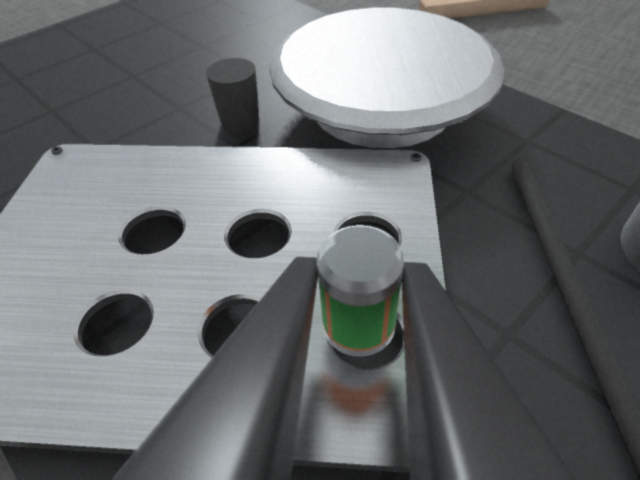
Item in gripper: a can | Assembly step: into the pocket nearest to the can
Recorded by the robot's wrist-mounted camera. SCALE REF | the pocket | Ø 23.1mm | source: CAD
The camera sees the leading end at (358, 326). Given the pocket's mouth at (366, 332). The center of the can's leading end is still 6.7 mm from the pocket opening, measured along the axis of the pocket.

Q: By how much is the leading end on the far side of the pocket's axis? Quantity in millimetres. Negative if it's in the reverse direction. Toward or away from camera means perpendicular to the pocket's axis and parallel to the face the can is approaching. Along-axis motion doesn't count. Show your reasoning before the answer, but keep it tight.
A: Leading end at (358, 326), pocket at (366, 332)
Gap along the axis ≈ 6.7 mm
Pushed straight in, it lands at (358, 338)
Its miss has a component of 6.7 px toward the camera
Scale that way ≈ 2.85 px/mm
Offset = 6.7 / 2.85 = 2.4 mm
Answer: -2.4
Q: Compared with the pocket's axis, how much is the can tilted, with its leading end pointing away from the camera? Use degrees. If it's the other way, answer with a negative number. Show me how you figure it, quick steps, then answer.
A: Leading end at (358, 326)
30 mm back along its center line: (359, 265)
If it were straight, that would be at (362, 262)
The difference has a component of 2.7 px toward the camera
At about 3.14 px/mm, that's 2.7 / 3.14 = 0.9 mm
Its tail end leans asin(0.9 / 30) = 2° that way, so its leading end points away from the camera
Answer: 2
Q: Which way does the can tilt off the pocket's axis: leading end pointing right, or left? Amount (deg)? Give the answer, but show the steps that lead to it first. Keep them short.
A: Leading end at (358, 326)
30 mm back along its center line: (359, 265)
If it were straight, that would be at (362, 262)
The difference has a component of 1.9 px left
At about 4.05 px/mm, that's 1.9 / 4.05 = 0.5 mm
Its tail end leans asin(0.5 / 30) = 1° that way, so its leading end points right
Answer: Right, 1°
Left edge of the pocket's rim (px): (329, 329)
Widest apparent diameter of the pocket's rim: 75 px
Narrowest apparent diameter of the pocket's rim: 65 px
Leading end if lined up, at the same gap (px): (367, 320)
